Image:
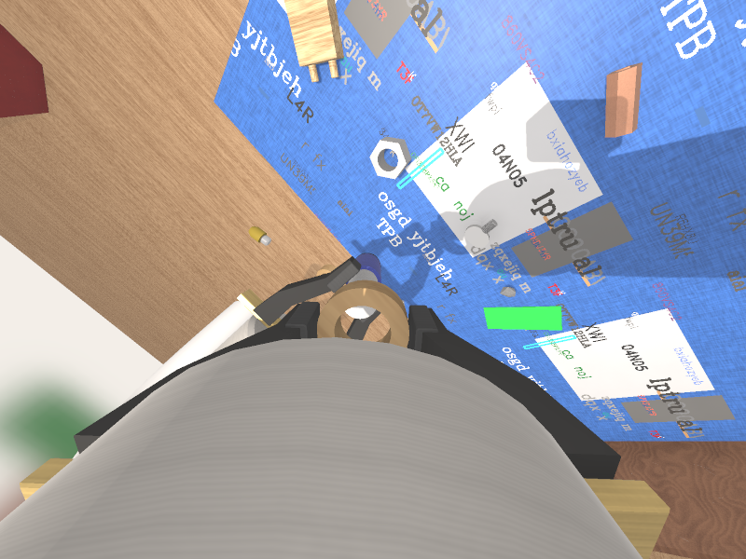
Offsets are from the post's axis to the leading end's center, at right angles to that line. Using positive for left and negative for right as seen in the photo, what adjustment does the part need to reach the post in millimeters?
+5.2 mm
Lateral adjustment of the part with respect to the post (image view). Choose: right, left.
Left
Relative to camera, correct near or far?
Far
